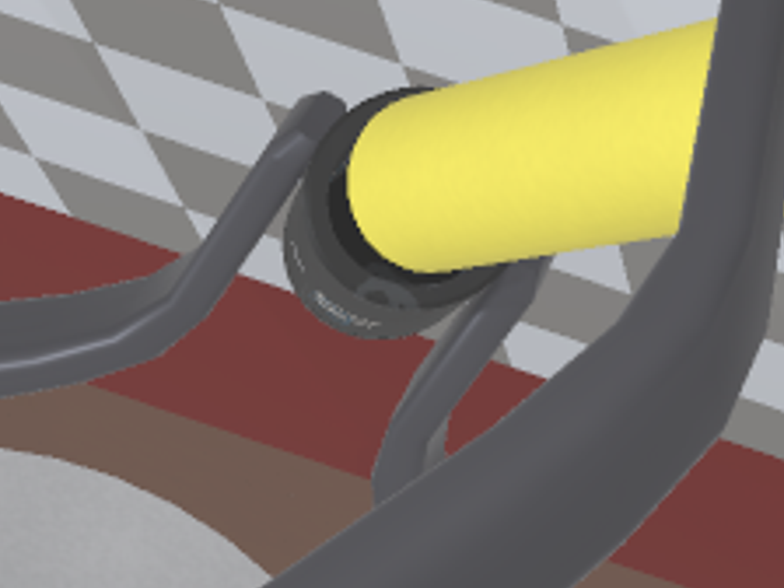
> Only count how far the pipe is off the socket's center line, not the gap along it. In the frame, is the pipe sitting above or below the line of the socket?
Below
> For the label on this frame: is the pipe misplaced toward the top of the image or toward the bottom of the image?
Bottom
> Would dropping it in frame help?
No
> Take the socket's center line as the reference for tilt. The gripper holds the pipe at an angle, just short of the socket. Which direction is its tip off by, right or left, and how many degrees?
Left, 22 degrees
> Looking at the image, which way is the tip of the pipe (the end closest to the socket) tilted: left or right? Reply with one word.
left
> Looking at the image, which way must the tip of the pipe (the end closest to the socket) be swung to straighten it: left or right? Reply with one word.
right
